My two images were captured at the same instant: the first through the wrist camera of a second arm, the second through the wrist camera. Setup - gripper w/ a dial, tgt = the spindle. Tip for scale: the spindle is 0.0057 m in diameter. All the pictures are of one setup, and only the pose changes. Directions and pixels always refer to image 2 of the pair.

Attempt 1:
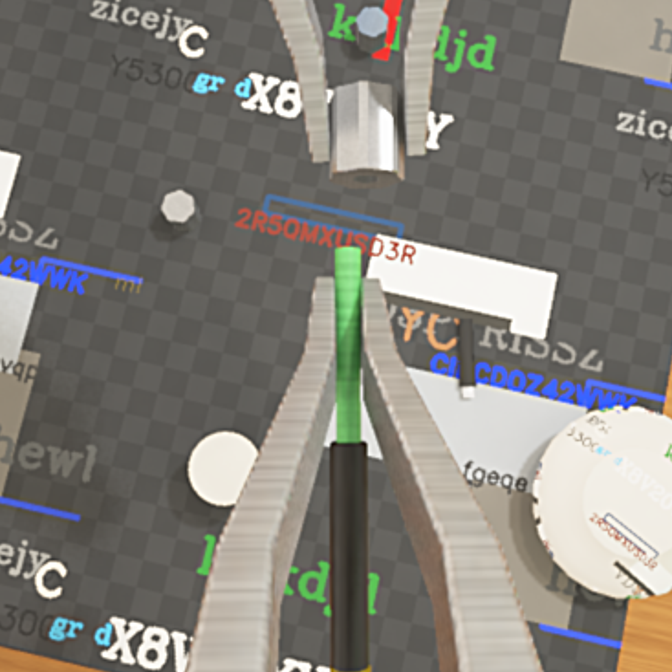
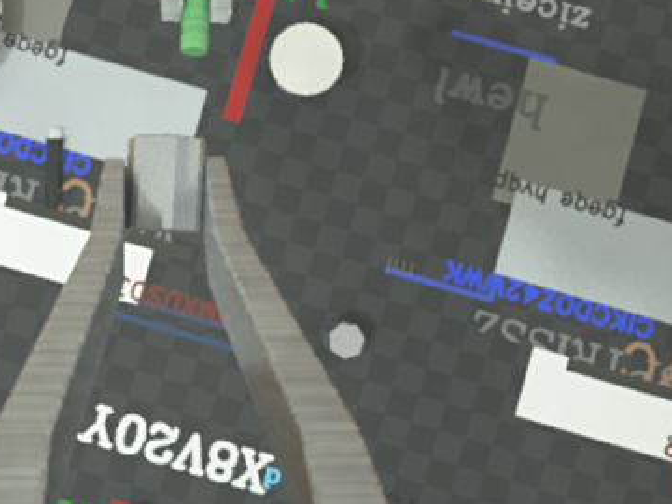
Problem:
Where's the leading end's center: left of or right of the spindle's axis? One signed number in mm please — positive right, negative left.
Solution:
-4.6

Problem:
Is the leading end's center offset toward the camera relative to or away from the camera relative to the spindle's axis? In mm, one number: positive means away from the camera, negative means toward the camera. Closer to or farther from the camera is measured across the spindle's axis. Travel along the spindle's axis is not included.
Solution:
9.0

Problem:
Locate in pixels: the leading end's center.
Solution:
(168, 140)

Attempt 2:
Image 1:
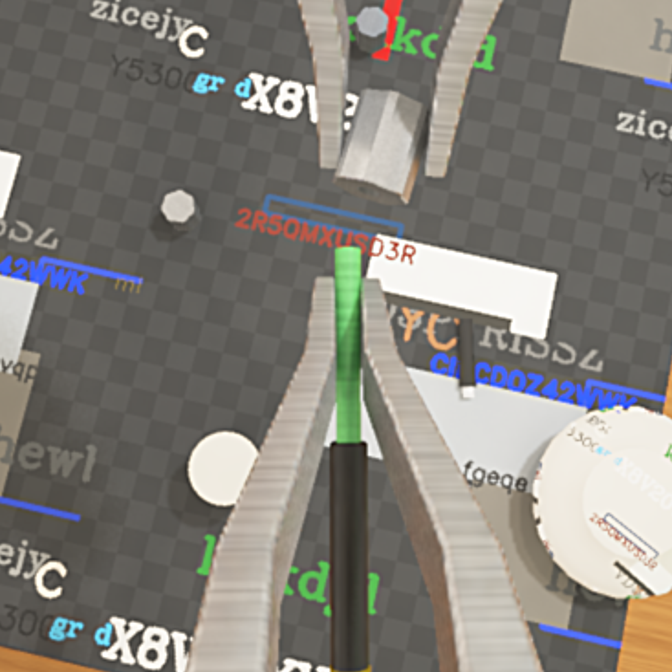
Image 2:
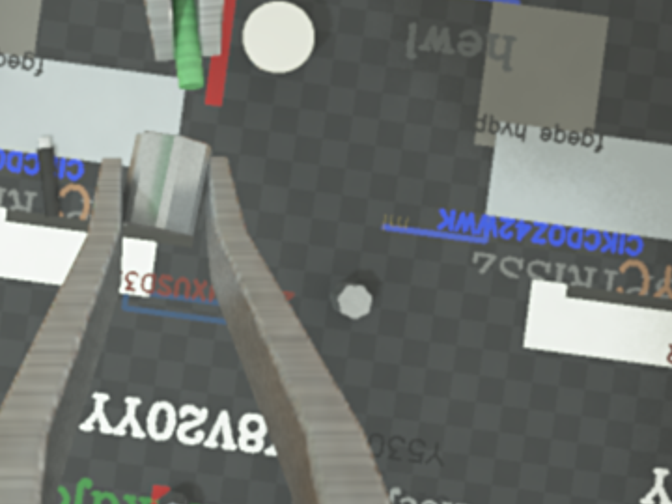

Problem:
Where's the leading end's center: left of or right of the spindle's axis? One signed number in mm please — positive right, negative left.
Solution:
-4.8

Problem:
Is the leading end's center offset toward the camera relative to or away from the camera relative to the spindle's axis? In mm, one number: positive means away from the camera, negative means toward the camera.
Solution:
-1.8

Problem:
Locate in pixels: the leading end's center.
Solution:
(175, 141)

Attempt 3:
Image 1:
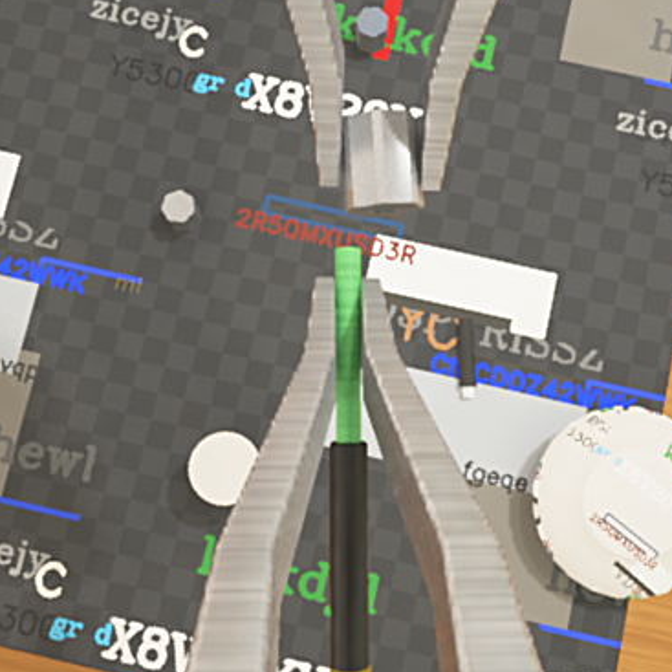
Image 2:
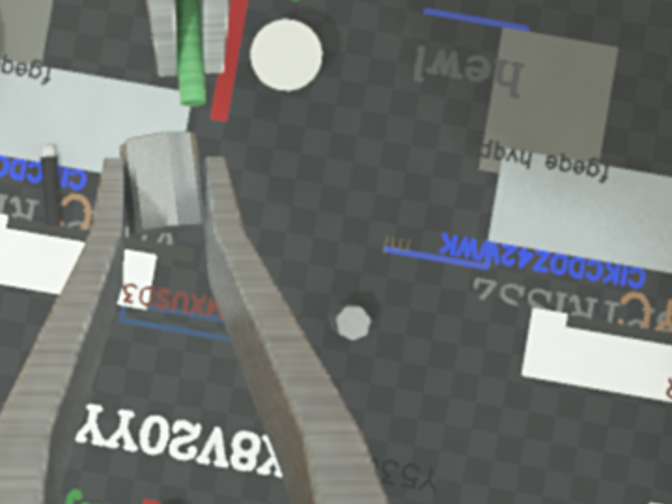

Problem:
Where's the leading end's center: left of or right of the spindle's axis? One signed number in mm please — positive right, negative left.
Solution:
-8.2

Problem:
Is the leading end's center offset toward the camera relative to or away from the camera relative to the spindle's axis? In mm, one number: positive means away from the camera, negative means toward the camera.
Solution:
-1.3

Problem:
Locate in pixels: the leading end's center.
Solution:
(158, 140)

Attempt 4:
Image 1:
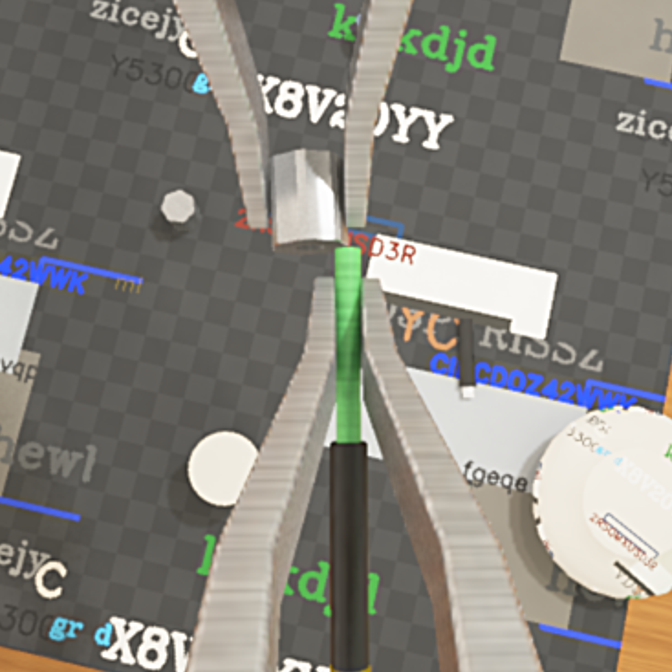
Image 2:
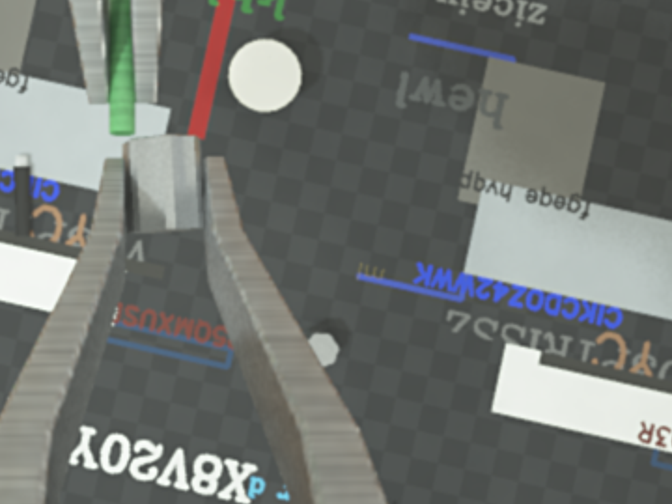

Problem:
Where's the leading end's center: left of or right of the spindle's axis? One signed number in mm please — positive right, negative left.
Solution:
8.6

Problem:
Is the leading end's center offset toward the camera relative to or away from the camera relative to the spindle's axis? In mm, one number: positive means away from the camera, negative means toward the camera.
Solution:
3.5

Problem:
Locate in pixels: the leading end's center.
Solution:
(161, 140)

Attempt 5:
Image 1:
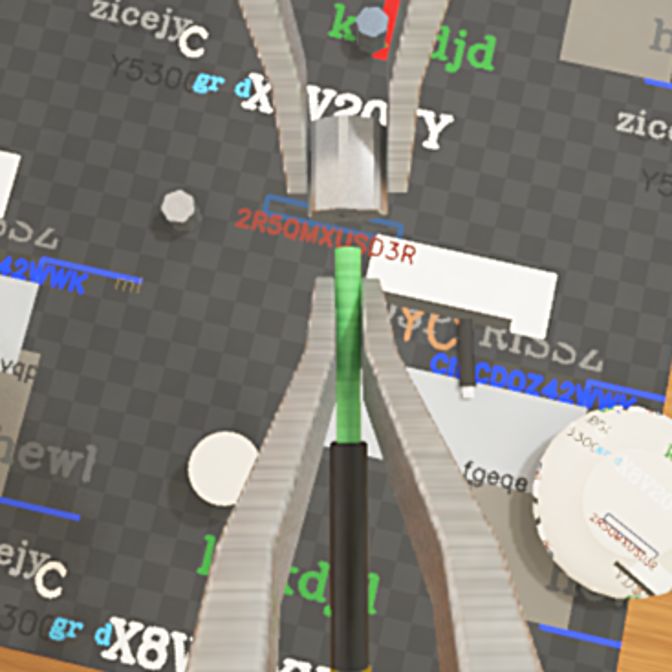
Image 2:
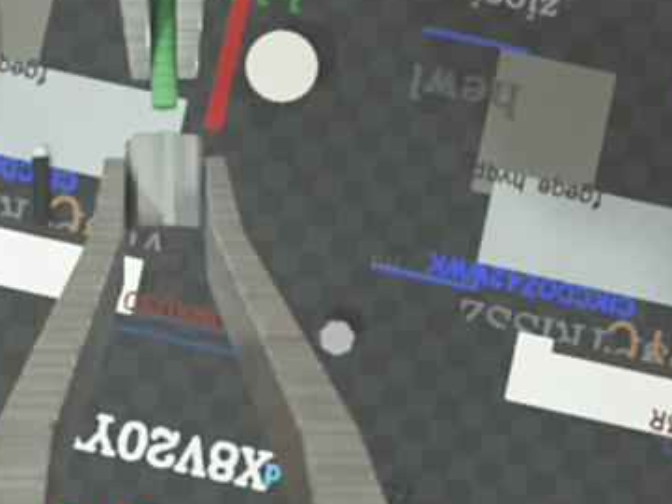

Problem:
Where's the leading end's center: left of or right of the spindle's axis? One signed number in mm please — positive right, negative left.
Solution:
0.0

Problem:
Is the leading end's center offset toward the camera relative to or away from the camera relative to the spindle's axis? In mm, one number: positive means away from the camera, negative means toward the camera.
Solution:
-0.1

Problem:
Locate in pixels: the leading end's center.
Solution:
(164, 140)
